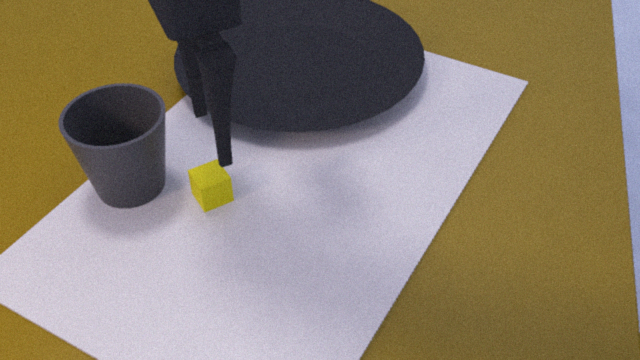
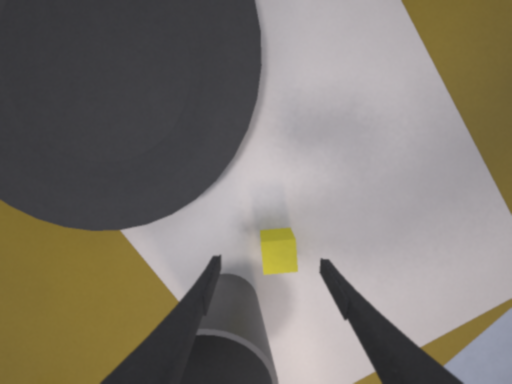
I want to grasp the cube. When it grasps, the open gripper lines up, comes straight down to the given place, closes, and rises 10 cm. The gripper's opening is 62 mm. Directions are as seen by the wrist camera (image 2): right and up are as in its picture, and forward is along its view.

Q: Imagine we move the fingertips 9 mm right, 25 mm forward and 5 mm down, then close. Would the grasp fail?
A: Yes.

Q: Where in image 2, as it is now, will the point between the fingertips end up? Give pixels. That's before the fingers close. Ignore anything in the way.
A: [280, 258]

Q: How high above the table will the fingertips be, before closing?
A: 31 mm
